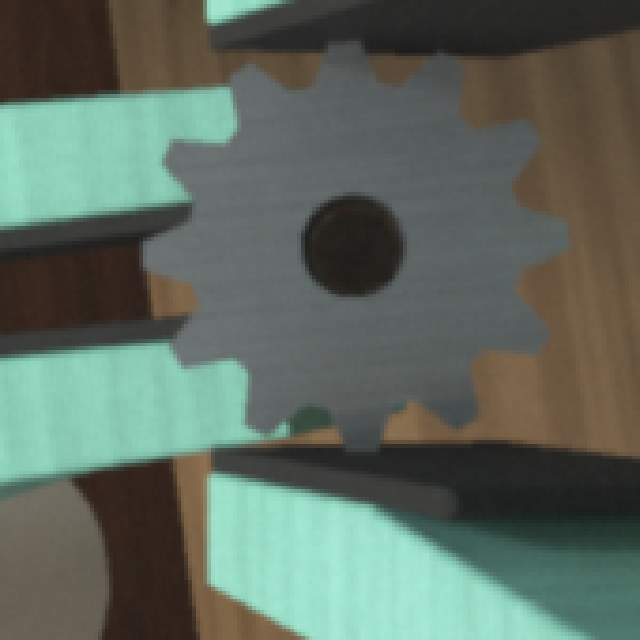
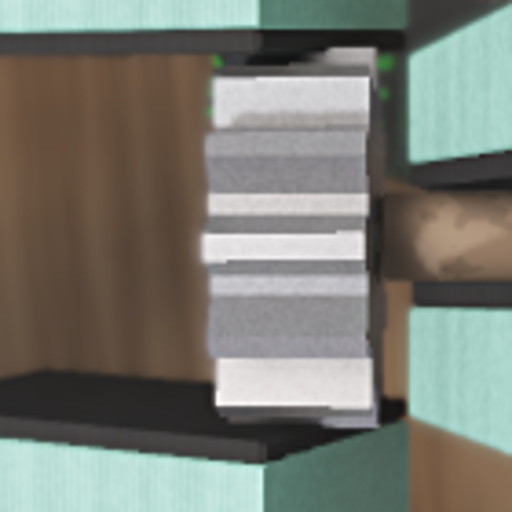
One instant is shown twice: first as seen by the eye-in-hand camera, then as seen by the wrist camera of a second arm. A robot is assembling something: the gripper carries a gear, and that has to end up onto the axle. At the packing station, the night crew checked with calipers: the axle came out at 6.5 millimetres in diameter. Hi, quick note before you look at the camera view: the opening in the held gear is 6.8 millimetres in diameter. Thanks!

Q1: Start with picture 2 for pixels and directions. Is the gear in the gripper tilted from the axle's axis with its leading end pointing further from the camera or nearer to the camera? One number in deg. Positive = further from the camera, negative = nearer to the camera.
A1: 0
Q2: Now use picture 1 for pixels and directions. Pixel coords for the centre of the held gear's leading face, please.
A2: (353, 249)
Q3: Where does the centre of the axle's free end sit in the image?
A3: (354, 250)
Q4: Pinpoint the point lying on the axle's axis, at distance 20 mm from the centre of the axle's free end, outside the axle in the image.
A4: (354, 242)
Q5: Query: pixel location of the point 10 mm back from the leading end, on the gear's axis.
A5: (353, 246)
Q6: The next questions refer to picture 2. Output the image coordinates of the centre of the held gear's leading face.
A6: (377, 237)
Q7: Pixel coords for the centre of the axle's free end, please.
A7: (379, 237)
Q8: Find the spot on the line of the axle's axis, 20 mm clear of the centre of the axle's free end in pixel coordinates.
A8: (109, 238)
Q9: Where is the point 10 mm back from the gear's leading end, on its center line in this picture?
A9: (240, 238)
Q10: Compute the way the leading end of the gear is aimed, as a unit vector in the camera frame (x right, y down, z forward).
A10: [0.99, 0.00, -0.15]
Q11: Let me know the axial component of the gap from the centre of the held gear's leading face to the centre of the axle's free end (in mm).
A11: 0.2
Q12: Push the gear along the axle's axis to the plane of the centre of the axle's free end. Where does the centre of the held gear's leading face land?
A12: (379, 237)
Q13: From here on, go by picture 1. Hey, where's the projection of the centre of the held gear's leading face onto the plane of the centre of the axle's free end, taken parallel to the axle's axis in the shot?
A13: (353, 250)
